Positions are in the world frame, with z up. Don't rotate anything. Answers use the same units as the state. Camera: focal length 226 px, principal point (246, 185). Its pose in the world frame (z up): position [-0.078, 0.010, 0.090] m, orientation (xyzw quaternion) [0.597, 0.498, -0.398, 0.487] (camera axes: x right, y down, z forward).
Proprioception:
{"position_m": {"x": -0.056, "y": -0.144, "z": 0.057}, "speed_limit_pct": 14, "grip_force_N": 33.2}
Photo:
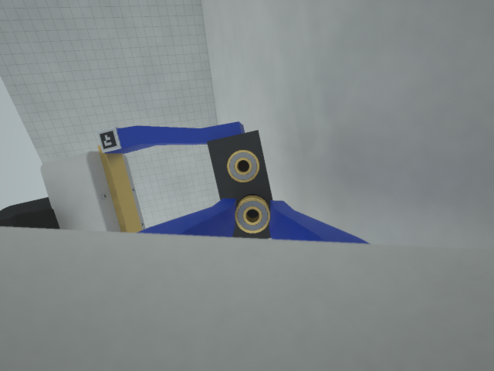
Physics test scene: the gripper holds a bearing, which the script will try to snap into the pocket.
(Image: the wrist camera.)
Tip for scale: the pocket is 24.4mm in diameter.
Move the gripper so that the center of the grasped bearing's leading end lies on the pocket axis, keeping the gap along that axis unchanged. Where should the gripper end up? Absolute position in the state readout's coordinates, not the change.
{"x": -0.056, "y": -0.144, "z": 0.057}
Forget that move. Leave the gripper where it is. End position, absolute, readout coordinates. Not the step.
{"x": -0.056, "y": -0.144, "z": 0.057}
